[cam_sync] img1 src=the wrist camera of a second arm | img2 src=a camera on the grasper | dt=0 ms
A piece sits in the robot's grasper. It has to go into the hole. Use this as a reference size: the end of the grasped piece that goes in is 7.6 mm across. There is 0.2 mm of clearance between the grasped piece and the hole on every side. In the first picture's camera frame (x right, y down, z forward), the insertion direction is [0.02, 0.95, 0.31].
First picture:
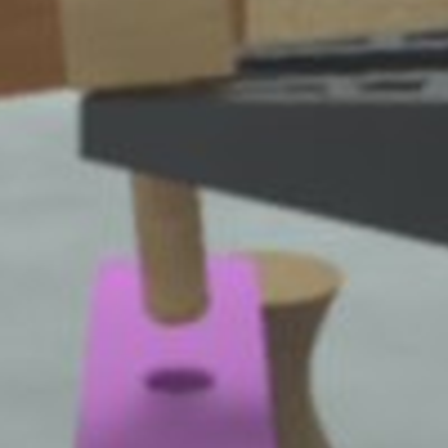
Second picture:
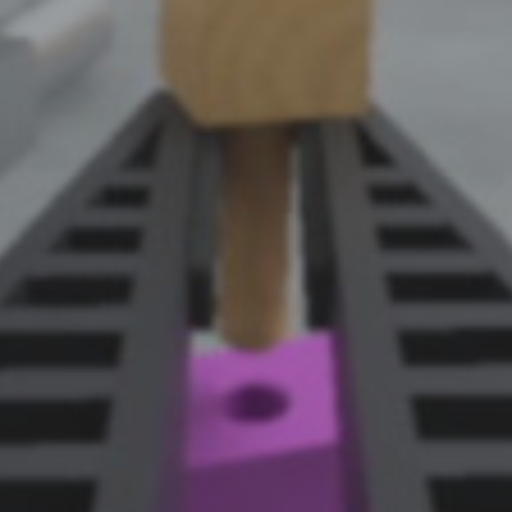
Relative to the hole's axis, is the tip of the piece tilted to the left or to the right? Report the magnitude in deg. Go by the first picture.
right, 5°

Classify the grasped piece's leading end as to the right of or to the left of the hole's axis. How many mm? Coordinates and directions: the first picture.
0.0 mm

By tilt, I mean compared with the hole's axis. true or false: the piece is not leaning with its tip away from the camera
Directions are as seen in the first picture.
true

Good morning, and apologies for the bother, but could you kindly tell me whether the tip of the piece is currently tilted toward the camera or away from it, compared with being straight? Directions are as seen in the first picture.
Toward
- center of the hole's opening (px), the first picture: (179, 378)
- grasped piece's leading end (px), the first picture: (178, 319)
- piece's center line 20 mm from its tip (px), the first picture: (160, 145)
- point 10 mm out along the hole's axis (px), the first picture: (177, 295)
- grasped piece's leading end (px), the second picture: (251, 344)
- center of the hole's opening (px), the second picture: (252, 400)
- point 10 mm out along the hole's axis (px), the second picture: (251, 321)
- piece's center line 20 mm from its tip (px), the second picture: (257, 172)
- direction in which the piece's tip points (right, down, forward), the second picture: [-0.03, 0.97, 0.24]
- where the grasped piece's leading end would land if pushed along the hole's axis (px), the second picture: (252, 400)
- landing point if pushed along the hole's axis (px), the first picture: (179, 378)

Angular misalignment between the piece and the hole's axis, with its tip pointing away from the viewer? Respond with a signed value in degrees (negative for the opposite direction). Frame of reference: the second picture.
-5

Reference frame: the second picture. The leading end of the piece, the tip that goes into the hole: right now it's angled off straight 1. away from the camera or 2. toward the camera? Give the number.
2
